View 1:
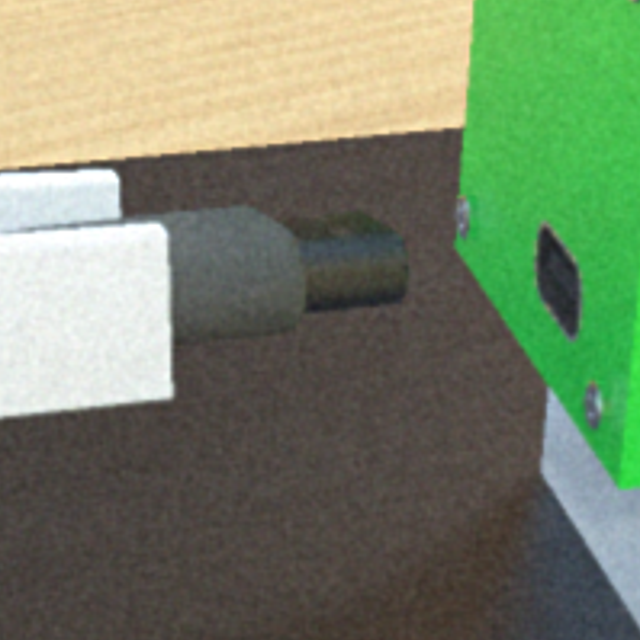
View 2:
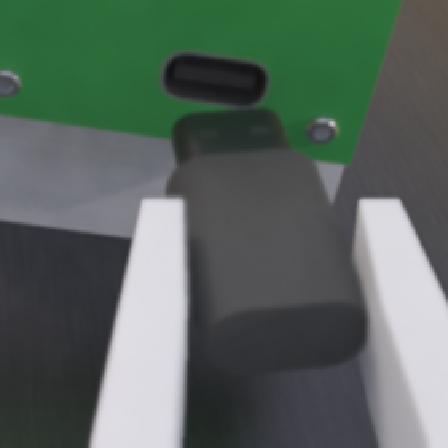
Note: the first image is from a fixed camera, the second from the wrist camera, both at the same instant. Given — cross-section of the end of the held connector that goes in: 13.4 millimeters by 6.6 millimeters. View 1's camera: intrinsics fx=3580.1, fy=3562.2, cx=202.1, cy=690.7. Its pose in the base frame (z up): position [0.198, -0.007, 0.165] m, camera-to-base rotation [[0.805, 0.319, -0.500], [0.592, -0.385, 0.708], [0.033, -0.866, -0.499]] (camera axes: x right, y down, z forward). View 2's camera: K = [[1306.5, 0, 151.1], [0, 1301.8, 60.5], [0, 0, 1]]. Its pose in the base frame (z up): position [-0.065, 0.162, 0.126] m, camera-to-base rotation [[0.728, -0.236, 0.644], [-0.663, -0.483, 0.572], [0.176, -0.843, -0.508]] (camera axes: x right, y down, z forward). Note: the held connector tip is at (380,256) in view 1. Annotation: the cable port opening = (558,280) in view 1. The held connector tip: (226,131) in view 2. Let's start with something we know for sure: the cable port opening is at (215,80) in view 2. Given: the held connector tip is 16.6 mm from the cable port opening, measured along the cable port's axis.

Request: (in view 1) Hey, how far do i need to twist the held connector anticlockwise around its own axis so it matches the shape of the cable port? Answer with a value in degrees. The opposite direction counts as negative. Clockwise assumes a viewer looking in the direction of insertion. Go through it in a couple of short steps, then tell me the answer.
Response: Across its tip, its midline runs from (380,220) to (380,293)
Matched to the cable port, that would run from (382,222) to (378,291)
So it's rolled about 10° anticlockwise
So: -10

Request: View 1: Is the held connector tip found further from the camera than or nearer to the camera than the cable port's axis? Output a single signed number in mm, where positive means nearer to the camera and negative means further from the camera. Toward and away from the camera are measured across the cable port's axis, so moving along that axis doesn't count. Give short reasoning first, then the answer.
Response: View 1: tip at (380,256), cable port at (558,280)
View 2: tip at (226,131), cable port at (215,80)
Let g be the gap along the axis, d the offset away from view 1's camera, and s the offset downward in view 1
s ≈ -2.9 mm
In view 1 it looks 15.6 mm out along the axis: 0.96 g + 0.29 d = 15.6
In view 2 it looks 0.8 mm across the axis (right is positive): -0.99 d + 0.14 s = 0.8
Solving: g = 16.6 mm, d = -1.2 mm
So: 1.2

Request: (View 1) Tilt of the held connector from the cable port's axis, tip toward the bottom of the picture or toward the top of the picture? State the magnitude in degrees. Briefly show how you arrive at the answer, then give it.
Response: Tip at (380,256)
10 mm back along its center line: (274,267)
If it were straight, that would be at (270,262)
The difference has a component of 5.8 px toward the bottom of the picture
At about 11.42 px/mm, that's 5.8 / 11.42 = 0.5 mm
Its rear end leans asin(0.5 / 10) = 3° that way, so its tip points toward the top of the picture
So: Up, 3 degrees

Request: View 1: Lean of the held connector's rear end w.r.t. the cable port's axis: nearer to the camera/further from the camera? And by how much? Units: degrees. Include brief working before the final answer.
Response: If it were straight, the held connector would be seen about 76° from end-on
It's seen about 69° from end-on
Its rear end leans 76 - 69 = 7° nearer to the camera, so its tip points further from the camera
So: Nearer, 7 degrees

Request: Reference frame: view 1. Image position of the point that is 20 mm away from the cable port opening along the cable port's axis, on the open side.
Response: (342,292)

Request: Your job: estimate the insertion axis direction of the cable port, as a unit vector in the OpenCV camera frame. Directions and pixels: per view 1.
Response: [0.98, -0.07, 0.19]

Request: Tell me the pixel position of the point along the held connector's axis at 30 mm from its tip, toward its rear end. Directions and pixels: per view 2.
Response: (277,302)

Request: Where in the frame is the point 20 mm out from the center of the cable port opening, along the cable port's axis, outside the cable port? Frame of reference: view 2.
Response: (222,168)

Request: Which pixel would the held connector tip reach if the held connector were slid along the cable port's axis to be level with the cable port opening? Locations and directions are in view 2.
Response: (219,60)

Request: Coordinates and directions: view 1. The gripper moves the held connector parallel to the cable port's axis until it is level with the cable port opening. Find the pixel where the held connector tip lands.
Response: (561,247)
